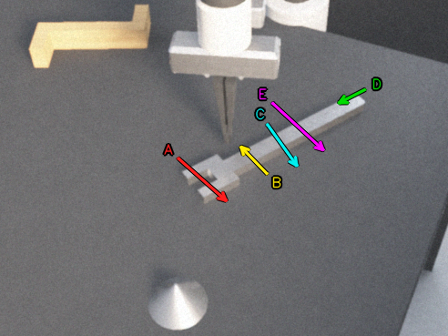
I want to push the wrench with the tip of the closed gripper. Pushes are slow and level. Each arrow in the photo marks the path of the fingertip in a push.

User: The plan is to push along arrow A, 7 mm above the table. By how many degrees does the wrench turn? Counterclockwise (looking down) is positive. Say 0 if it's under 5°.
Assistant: 23
